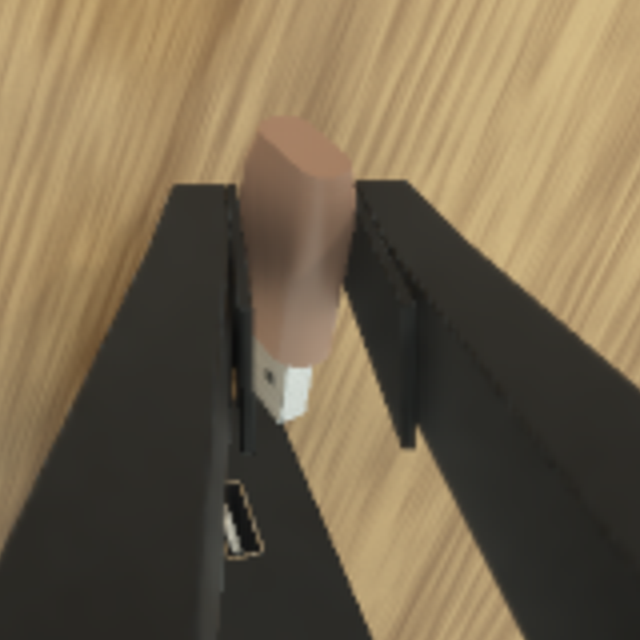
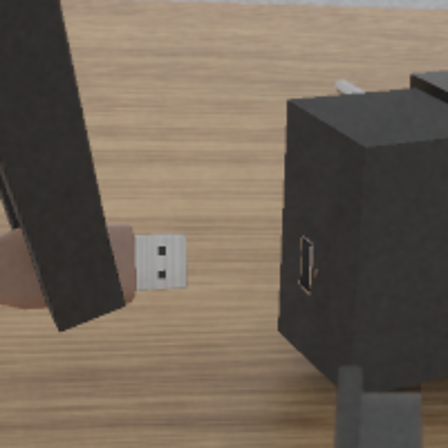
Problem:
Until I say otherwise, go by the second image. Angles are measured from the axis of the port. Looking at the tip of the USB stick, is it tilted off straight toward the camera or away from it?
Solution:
Toward

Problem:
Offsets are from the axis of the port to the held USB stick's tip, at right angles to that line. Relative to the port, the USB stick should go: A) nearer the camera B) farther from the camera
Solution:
A

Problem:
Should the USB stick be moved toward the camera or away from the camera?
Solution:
toward the camera

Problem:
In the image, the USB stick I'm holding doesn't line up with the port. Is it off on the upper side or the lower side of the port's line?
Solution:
upper

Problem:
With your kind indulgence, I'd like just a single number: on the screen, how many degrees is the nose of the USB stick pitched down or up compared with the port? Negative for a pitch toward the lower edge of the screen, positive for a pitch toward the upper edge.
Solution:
-6°
